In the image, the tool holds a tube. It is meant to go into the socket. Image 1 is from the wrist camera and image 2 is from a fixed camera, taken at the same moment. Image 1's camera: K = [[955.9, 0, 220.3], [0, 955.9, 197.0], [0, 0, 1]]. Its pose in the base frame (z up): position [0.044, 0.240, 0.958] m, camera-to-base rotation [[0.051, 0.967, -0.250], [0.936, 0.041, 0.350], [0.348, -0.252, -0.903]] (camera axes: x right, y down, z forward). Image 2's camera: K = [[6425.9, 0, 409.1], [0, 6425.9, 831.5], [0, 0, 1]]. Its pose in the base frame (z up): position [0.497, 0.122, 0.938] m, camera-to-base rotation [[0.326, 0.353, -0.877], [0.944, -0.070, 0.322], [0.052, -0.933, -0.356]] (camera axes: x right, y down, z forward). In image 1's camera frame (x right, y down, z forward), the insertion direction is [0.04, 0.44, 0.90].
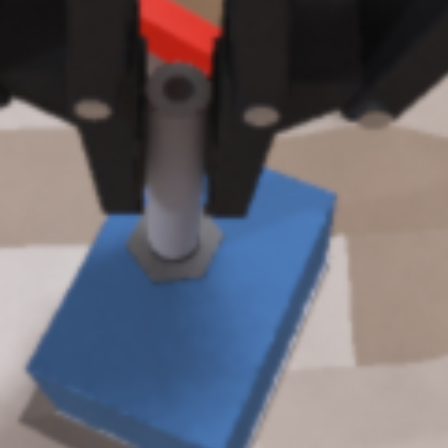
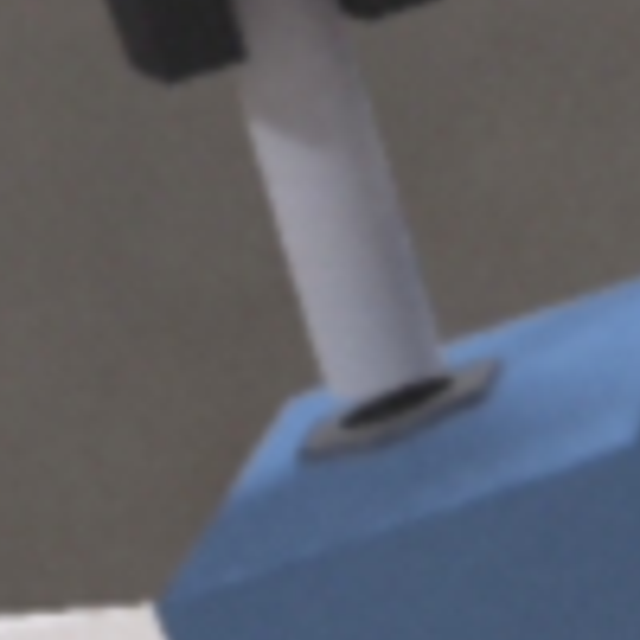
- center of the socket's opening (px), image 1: (174, 239)
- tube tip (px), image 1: (173, 235)
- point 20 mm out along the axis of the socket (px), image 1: (165, 195)
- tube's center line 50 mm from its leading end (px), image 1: (177, 103)
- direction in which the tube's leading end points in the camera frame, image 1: [-0.06, 0.44, 0.89]
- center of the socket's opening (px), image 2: (396, 402)
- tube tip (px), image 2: (386, 378)
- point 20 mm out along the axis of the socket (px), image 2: (308, 187)
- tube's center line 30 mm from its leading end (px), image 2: (286, 40)
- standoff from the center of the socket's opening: 2.2 mm
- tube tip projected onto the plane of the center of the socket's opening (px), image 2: (396, 402)
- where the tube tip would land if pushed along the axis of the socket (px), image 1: (174, 239)
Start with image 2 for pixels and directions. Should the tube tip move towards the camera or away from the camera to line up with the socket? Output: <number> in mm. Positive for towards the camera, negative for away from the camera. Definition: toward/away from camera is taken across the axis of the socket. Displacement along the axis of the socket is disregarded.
-0.1
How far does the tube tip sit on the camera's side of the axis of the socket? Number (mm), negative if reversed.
0.1
